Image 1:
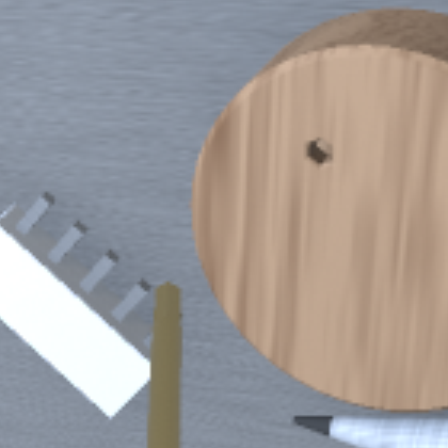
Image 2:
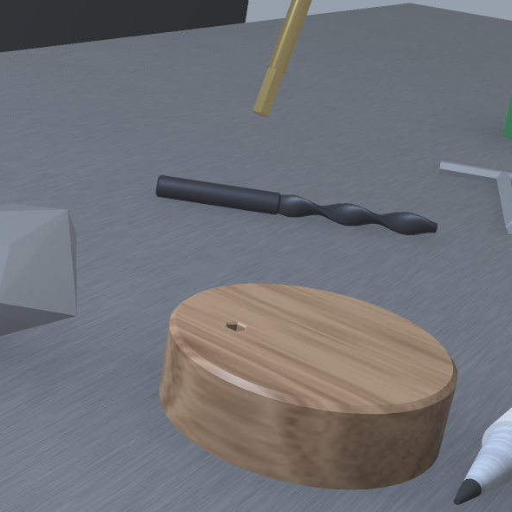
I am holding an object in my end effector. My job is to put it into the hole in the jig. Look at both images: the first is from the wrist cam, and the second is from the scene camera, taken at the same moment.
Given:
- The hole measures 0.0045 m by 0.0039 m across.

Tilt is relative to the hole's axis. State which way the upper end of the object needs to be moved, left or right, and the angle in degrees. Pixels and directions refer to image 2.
Left, 10.4 degrees

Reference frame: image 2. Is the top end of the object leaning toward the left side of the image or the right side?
Right side

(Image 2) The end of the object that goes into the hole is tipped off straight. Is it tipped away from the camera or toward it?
toward

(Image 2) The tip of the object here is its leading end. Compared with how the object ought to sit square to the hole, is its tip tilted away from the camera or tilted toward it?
Toward it

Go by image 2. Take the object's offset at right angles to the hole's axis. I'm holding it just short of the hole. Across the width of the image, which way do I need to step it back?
To the right.

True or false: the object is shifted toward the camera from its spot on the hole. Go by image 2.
True

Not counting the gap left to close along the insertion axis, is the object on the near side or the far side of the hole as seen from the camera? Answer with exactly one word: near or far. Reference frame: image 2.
near

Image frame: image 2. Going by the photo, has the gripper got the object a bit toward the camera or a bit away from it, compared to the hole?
A bit toward the camera, 4.8 mm.
